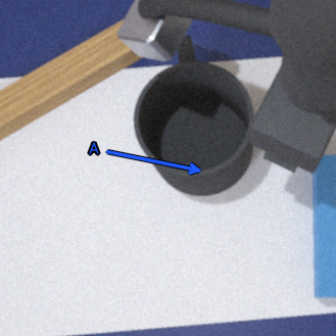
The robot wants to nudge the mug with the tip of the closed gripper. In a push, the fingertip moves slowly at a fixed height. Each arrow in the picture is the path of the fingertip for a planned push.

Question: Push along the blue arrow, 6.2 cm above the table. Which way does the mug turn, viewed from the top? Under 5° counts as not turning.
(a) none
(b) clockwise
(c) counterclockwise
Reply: c
